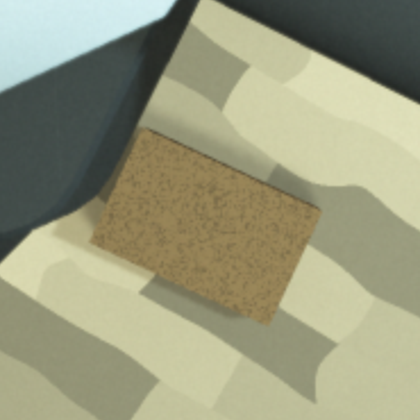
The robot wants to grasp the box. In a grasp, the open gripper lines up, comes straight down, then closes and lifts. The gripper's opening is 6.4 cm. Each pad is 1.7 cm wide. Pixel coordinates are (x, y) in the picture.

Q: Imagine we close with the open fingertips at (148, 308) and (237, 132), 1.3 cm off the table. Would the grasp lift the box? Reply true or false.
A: true
